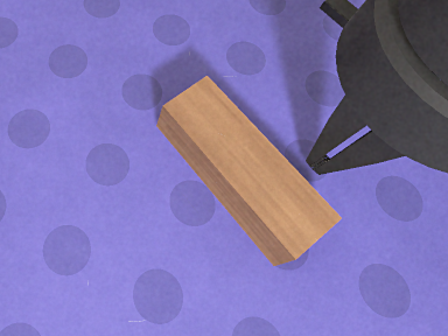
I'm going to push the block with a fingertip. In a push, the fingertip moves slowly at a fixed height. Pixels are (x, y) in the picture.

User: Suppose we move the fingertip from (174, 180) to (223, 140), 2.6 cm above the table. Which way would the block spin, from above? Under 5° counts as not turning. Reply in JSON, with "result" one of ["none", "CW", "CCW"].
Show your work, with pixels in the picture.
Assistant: In the picture, it goes mostly right.
The center of mass is at (239, 167). Projected to the push's height, it's at (243, 162).
The push's line passes above the center of mass.
Pushing right, above the center of mass, turns it clockwise.
Answer: {"result": "CW"}
